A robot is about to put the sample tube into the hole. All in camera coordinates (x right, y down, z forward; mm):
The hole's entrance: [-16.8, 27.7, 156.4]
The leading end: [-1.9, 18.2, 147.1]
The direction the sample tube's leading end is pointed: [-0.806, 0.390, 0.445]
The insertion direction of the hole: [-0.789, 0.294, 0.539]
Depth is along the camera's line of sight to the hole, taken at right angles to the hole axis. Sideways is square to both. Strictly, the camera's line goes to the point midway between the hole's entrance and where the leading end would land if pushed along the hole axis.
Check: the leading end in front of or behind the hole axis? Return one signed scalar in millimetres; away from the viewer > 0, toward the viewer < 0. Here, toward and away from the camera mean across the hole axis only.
1

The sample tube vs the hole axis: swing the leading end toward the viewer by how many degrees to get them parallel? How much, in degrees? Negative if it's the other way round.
-5

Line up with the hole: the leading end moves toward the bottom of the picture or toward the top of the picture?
down

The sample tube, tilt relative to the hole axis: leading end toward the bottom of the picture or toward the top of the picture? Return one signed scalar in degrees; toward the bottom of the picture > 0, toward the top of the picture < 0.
6
